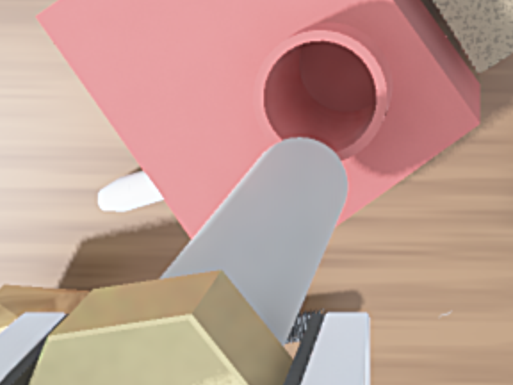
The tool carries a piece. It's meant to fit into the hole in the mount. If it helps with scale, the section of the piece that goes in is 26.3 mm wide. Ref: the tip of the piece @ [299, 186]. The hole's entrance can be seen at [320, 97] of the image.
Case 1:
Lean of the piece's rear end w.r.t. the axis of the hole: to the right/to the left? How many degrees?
0 deg
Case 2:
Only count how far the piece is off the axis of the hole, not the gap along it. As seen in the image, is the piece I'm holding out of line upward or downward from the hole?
downward
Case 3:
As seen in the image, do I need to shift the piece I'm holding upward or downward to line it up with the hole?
upward
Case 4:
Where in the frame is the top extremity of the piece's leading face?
[299, 137]
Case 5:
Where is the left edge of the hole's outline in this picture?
[263, 97]
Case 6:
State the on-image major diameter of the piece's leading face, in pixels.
97 px
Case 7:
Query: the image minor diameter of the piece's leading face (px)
97 px
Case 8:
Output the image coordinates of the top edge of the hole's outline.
[320, 40]
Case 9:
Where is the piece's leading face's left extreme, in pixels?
[250, 186]
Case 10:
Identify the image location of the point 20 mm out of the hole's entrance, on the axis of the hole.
[303, 118]
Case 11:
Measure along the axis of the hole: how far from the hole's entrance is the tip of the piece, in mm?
6.4 mm
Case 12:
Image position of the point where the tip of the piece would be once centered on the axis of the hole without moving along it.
[315, 103]
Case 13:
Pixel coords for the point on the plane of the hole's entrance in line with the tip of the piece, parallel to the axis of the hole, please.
[304, 177]
